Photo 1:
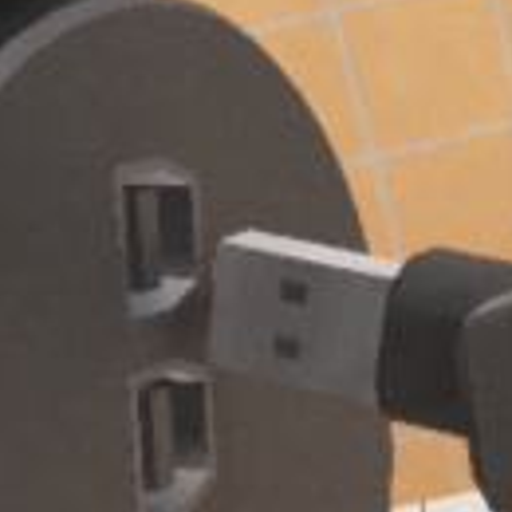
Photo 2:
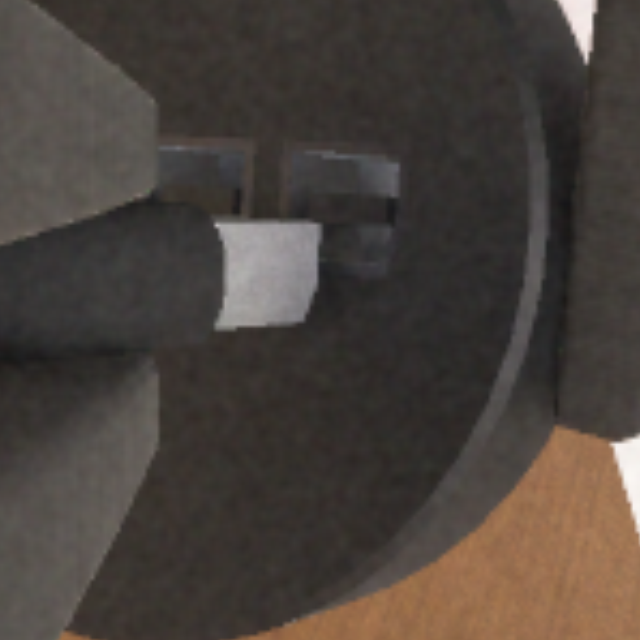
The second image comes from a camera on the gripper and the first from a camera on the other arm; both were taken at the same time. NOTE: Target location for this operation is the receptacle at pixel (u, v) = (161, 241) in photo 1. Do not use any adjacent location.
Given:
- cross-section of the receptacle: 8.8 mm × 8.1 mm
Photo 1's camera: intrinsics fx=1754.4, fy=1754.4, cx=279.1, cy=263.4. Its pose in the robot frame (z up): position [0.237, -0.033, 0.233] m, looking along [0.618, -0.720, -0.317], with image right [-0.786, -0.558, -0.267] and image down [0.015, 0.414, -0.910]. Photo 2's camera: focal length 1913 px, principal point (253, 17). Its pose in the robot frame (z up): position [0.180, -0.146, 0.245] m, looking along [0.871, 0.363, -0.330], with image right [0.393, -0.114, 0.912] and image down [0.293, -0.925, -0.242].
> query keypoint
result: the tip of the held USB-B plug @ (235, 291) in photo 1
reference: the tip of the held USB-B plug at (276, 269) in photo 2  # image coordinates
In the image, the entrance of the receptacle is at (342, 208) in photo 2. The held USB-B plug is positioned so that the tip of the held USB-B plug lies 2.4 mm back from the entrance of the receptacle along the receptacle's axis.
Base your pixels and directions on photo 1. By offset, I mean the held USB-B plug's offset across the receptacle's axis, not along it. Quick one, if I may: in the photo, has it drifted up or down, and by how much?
Down, 3.1 mm
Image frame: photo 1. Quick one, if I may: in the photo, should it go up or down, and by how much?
Up, 3.1 mm
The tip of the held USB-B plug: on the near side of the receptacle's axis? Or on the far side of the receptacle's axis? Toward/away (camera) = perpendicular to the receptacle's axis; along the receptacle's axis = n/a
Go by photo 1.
Far side
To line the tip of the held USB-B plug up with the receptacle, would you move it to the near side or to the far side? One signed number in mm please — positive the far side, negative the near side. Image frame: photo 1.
-5.4
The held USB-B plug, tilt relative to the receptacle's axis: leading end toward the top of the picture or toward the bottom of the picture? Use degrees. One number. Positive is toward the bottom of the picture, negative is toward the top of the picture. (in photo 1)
-10
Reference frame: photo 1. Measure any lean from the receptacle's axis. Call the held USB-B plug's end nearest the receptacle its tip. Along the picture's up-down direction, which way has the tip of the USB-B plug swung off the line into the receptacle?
Upward
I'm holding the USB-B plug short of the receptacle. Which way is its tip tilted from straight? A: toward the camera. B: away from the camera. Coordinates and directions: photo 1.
A
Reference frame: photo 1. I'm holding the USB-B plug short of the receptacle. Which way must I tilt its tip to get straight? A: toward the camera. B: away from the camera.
B
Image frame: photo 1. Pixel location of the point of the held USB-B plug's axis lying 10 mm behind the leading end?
(377, 324)
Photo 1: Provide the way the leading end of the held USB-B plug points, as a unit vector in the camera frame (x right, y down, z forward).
[-0.90, -0.20, 0.39]
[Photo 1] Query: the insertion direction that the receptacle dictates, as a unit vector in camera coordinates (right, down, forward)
[-0.88, -0.02, 0.47]
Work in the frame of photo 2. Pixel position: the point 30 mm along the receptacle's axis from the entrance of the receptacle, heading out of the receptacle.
(133, 190)
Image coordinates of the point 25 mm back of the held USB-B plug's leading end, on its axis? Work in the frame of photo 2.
(35, 278)
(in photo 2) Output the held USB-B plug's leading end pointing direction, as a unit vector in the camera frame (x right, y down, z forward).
[0.62, 0.08, 0.78]
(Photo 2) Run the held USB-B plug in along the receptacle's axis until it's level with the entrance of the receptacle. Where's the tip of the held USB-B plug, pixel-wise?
(291, 269)
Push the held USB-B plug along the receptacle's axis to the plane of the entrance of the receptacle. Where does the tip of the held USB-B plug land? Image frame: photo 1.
(203, 290)
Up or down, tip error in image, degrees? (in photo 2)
Up 2°
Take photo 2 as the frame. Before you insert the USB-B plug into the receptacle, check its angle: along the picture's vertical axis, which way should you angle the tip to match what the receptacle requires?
Down
